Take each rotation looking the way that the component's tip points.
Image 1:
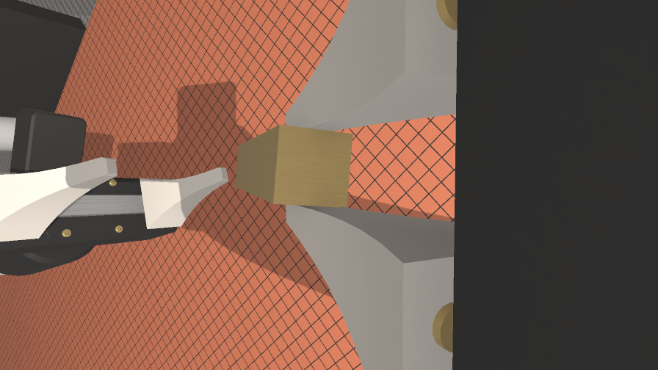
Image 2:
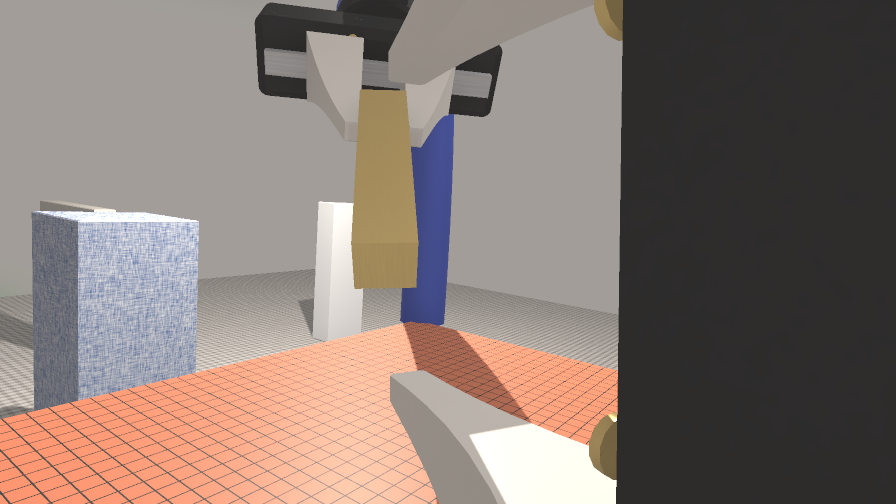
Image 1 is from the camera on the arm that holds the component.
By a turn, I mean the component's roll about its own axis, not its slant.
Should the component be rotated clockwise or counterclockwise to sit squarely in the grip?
counterclockwise

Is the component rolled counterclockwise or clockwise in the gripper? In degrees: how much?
clockwise, 5 deg
